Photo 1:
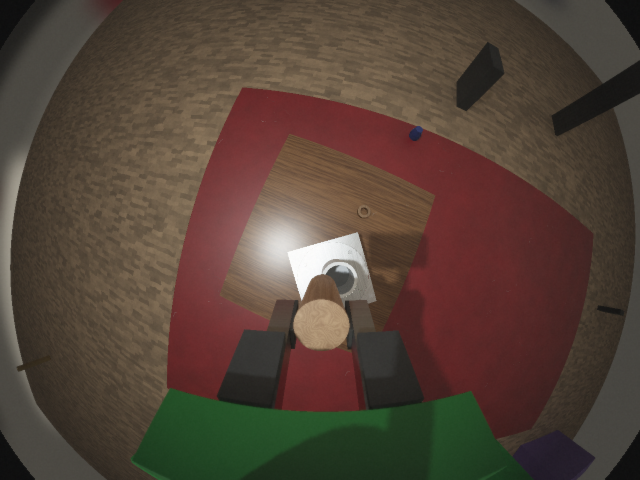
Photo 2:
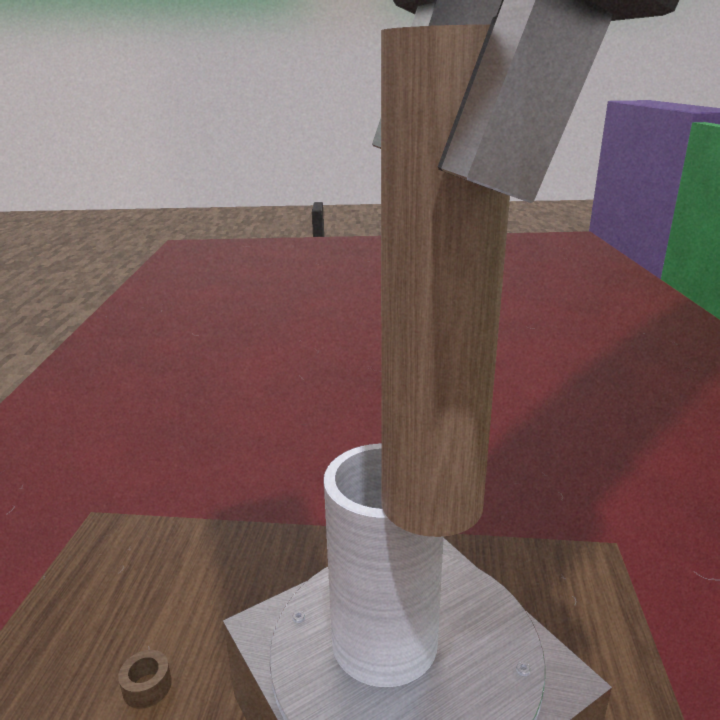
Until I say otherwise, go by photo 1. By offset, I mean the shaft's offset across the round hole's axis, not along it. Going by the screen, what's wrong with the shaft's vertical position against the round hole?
It's low

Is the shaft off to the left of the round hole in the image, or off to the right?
It's off to the left.

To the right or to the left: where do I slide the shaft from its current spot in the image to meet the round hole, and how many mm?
To the right, 18.6 mm
